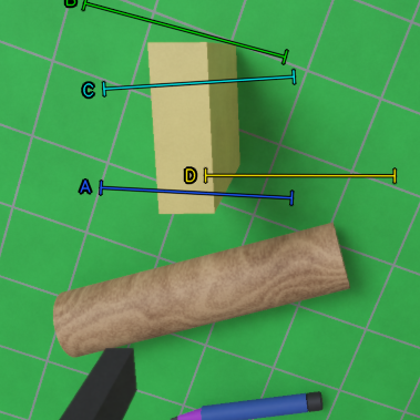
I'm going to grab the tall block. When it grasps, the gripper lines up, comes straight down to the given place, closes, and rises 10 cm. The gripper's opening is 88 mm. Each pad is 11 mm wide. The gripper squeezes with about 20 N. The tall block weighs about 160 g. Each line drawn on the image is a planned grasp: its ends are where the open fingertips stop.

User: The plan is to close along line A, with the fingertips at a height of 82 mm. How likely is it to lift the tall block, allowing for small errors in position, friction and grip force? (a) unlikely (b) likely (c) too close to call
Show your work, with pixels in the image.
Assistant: Open fingertips: [100, 187] and [291, 198]
Way in: clear.
The fingers overlap it by 30 mm from their tips.
Width at the pads: 22 mm
Once gripped, the pads press on it head-on.
Weight: about 160 g
Center of mass: [203, 116], 33 mm horizontally from the middle of where it's gripped
The pads can hold that.
Answer: b
